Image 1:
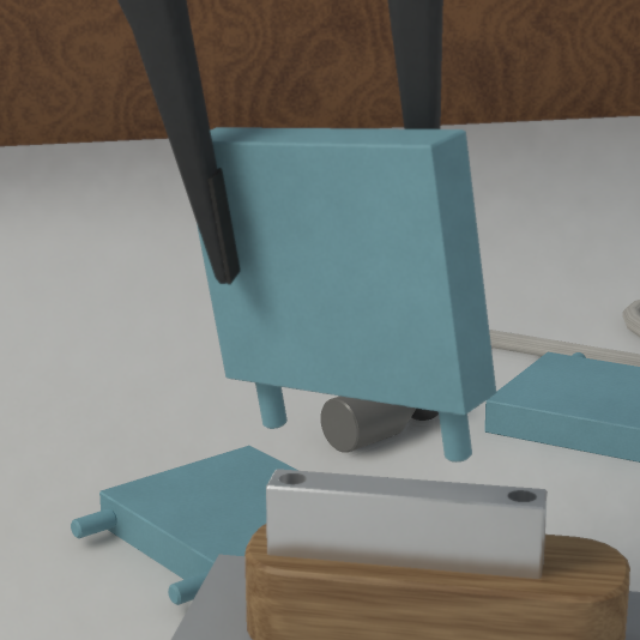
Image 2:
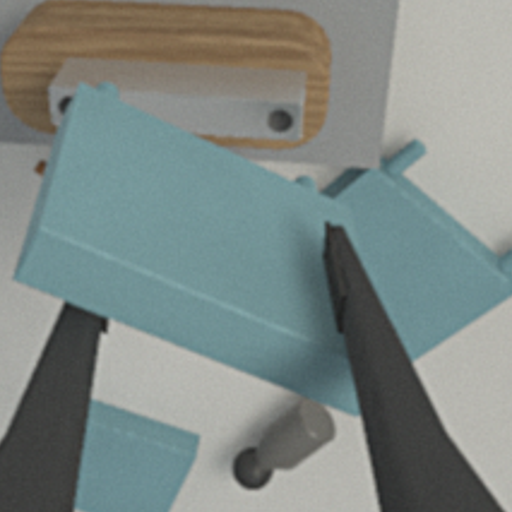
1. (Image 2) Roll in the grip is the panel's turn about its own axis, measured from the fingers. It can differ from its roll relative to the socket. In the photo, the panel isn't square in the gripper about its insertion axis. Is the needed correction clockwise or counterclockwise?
Counterclockwise

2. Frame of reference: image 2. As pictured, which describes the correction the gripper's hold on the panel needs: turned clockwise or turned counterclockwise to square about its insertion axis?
It needs to be turned counterclockwise.

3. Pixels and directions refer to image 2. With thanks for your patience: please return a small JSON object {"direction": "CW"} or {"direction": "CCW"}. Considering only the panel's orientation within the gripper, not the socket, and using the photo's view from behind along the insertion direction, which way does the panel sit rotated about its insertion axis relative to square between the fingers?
{"direction": "CW"}

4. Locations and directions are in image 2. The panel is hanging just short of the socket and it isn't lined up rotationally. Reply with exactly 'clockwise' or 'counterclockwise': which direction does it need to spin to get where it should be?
counterclockwise

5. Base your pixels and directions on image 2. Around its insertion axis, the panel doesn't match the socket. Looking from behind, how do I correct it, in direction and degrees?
Counter-clockwise by 28°

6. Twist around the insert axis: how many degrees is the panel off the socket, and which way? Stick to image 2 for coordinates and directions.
28°, clockwise

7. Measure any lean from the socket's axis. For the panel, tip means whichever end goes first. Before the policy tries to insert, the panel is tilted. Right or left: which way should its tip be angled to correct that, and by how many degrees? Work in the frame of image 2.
Right, 7 degrees

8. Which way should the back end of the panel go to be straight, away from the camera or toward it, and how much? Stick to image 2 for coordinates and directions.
Away from the camera, 5 degrees.

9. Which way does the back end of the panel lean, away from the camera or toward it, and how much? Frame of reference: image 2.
Toward the camera, 5 degrees.

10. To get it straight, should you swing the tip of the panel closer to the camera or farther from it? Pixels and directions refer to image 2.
closer

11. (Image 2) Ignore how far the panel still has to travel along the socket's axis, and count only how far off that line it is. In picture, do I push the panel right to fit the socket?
No

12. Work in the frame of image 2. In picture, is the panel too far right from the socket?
Yes
